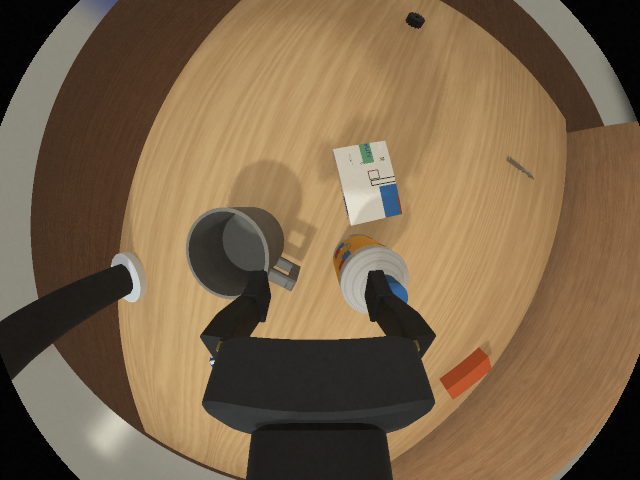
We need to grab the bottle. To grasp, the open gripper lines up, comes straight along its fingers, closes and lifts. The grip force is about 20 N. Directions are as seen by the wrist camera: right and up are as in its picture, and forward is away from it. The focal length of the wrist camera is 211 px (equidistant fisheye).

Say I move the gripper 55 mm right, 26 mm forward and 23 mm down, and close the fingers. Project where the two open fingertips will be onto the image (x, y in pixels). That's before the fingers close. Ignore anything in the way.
[350, 306] and [421, 301]

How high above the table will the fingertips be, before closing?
116 mm

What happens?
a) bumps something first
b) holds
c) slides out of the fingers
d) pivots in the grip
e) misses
b

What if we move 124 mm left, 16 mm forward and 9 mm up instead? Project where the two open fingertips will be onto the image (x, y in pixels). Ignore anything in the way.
[146, 261] and [198, 264]

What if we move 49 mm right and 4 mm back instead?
[348, 286] and [436, 281]

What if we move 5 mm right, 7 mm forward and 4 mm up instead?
[279, 276] and [371, 275]

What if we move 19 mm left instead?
[241, 283] and [336, 284]
